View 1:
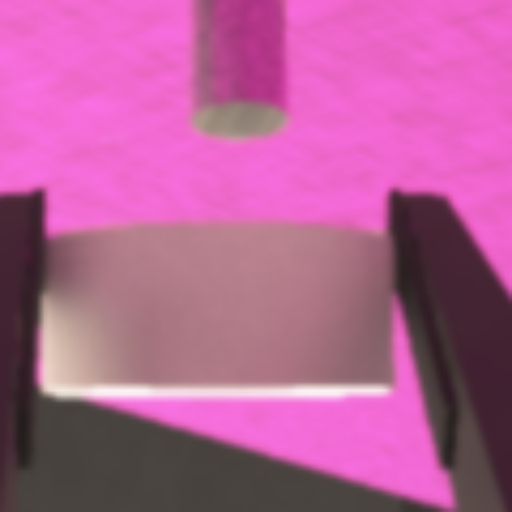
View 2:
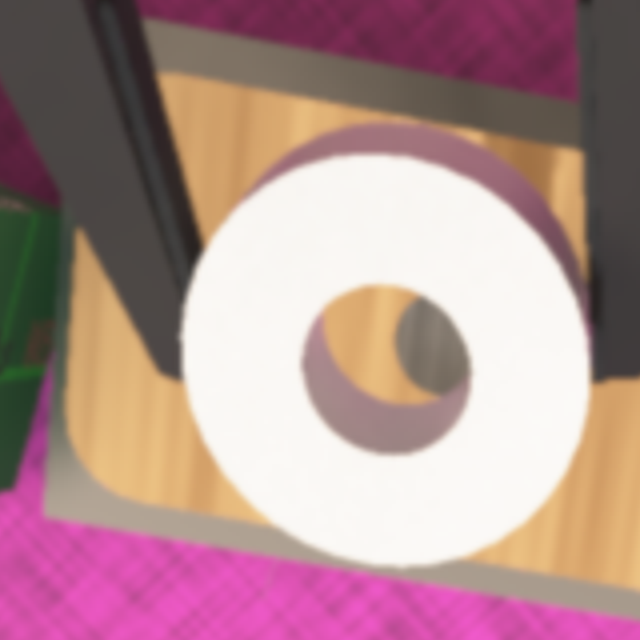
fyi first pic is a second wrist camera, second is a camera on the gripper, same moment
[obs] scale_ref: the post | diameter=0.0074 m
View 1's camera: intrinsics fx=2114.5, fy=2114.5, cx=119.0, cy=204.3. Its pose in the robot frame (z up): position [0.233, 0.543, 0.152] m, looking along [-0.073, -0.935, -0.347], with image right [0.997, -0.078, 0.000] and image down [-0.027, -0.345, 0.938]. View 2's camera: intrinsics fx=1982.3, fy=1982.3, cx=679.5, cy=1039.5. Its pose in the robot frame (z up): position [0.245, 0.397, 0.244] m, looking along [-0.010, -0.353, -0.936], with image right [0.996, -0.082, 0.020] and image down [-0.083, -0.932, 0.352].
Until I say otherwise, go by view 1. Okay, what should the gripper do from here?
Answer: Swing the grasped ring's rear end 14° nearer to the camera, pivoting on its leading end. Shift the grasped ring 2 mm to the right and 2 mm further from the camera. Then guide it straight on.
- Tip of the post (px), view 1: (239, 121)
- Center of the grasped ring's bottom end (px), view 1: (217, 237)
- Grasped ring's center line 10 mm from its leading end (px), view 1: (219, 374)
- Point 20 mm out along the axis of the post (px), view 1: (245, 377)
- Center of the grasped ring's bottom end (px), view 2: (403, 324)
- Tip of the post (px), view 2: (445, 344)
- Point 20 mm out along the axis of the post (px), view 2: (416, 351)
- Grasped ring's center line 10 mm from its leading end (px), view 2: (389, 366)
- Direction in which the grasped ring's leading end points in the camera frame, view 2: [-0.02, -0.57, 0.82]
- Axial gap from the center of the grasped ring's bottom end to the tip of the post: 10 mm
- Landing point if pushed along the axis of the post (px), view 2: (418, 322)
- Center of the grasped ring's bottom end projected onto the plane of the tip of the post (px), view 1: (215, 114)
